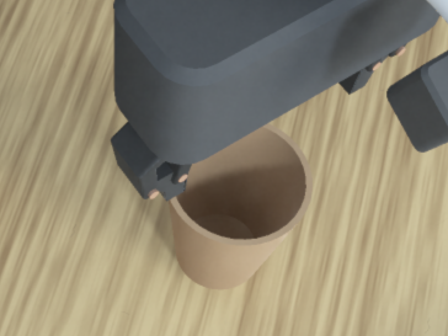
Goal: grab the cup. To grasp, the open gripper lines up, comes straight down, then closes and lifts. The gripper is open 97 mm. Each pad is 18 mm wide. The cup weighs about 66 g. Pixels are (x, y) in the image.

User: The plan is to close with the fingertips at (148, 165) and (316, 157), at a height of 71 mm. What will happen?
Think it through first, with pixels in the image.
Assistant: Way in: clear.
The fingers overlap it by 18 mm from their tips.
Width at the pads: 72 mm
Once gripped, the pads press on it about 20° from head-on.
Weight: about 66 g
Center of mass: (227, 219), 23 mm horizontally from the middle of where it's gripped
The pads can hold that.
Answer: It's held firmly, and lifts cleanly.
